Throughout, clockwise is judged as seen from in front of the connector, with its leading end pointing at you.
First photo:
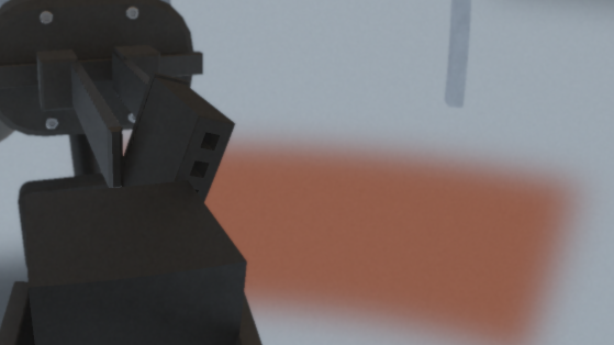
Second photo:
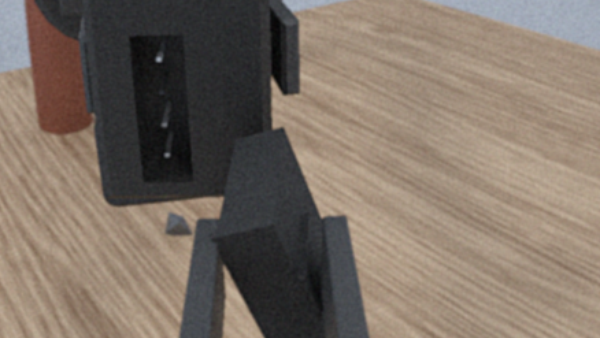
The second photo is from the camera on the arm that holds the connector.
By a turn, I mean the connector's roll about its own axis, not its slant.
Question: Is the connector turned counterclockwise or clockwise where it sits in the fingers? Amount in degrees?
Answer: clockwise, 19°
